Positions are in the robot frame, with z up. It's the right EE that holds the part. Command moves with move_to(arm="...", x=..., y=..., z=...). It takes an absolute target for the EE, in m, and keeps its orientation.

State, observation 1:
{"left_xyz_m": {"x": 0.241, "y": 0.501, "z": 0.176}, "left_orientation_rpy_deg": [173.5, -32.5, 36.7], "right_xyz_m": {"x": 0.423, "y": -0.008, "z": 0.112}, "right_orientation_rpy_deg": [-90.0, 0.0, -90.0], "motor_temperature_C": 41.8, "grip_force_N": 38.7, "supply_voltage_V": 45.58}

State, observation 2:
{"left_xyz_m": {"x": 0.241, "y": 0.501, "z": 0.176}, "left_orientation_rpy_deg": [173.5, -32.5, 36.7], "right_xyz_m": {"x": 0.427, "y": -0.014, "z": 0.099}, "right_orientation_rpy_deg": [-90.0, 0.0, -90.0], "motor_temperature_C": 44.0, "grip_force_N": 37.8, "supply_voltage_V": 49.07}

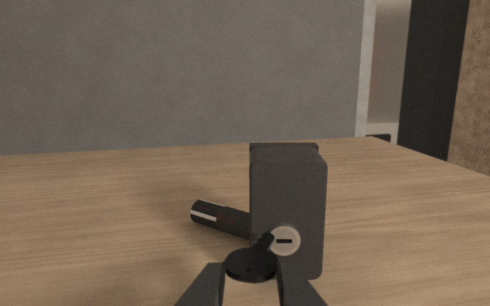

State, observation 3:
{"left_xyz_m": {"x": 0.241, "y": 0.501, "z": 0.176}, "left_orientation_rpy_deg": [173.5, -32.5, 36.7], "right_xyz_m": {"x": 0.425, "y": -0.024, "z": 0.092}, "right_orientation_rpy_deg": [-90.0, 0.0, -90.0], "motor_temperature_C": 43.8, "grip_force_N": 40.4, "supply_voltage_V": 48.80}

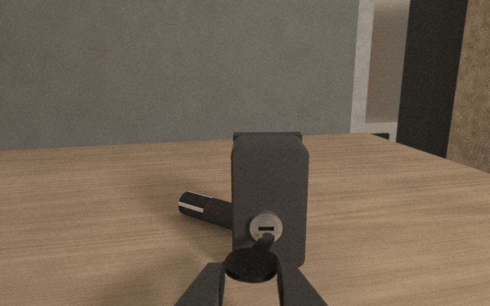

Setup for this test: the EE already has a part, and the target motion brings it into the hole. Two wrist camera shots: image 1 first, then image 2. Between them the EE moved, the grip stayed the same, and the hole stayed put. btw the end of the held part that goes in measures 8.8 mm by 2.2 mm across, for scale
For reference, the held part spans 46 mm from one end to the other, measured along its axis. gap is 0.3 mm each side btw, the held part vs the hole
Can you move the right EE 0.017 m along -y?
move_to(arm="right", x=0.425, y=-0.041, z=0.092)

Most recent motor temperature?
43.8 C

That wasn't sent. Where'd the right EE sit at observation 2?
{"x": 0.427, "y": -0.014, "z": 0.099}
